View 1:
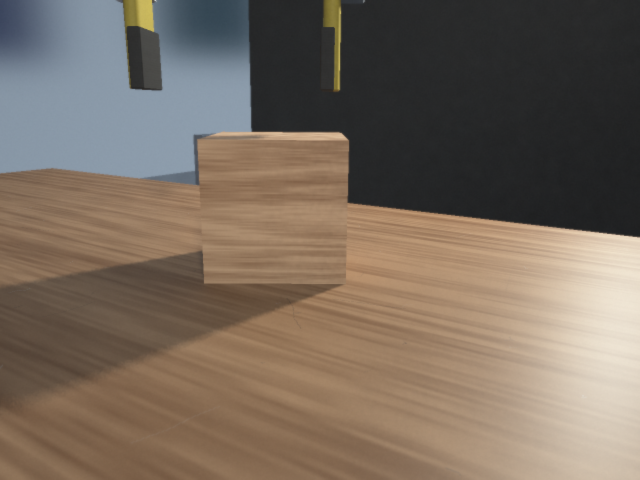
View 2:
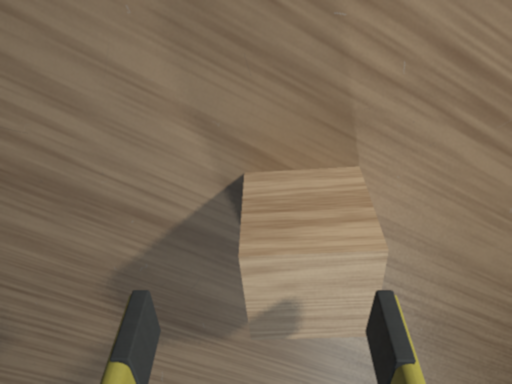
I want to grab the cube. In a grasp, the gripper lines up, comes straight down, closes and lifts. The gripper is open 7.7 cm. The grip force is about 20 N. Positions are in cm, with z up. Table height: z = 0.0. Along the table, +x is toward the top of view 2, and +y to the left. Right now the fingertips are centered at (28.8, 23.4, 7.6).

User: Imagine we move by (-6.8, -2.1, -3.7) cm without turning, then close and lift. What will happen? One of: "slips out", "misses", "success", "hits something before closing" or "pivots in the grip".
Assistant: misses

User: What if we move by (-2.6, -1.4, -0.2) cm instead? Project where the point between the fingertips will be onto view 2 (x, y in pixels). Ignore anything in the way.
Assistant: (295, 345)

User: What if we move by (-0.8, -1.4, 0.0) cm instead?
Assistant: (298, 324)

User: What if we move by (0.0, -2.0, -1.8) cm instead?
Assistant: (313, 272)

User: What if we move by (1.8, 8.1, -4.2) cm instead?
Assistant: (69, 197)
